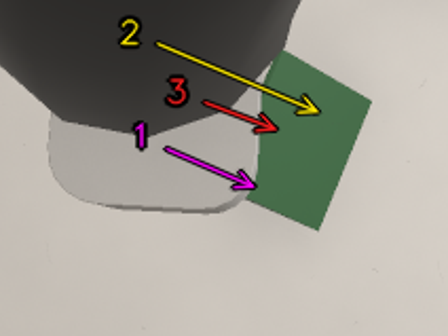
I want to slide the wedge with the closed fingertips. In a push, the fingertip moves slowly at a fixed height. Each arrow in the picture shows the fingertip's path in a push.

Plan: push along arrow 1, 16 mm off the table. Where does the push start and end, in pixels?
From [166, 148] to [252, 186]

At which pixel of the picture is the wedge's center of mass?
[284, 136]

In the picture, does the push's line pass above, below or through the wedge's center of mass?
Below it

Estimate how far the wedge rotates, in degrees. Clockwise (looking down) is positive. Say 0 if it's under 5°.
-27
